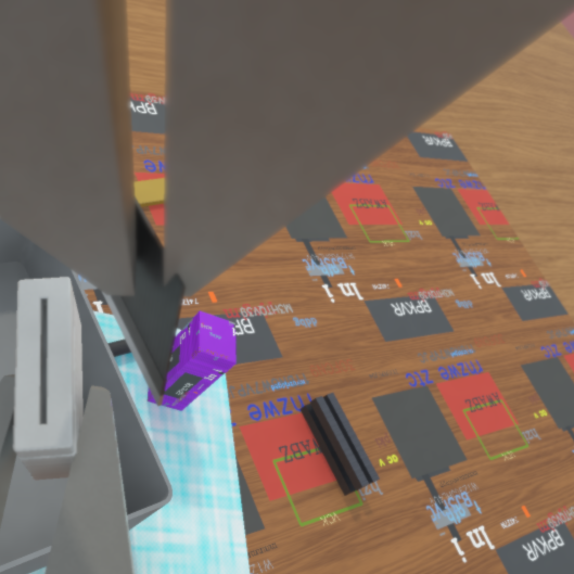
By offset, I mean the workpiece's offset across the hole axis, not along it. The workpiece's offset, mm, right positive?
16.9 mm

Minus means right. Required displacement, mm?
16.9 mm

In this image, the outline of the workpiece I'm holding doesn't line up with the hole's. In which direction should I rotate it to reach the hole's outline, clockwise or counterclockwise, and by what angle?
Clockwise, 20°.

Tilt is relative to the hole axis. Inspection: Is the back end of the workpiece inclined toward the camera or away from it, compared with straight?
The back end is inclined 5° away from the camera.

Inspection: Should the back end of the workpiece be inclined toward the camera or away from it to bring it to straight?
The back end should be inclined 5° toward the camera.

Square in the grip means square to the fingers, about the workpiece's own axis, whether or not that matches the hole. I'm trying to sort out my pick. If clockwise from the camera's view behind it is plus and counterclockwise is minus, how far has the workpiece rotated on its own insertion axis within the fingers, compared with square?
-26°

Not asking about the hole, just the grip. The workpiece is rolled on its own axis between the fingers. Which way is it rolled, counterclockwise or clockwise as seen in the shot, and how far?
Counterclockwise, 26°

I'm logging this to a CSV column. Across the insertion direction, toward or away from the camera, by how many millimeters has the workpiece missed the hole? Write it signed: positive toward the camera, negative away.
6.8

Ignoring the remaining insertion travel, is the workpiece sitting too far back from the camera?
No.

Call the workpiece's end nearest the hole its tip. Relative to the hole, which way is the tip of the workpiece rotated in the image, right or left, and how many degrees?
Left, 7 degrees
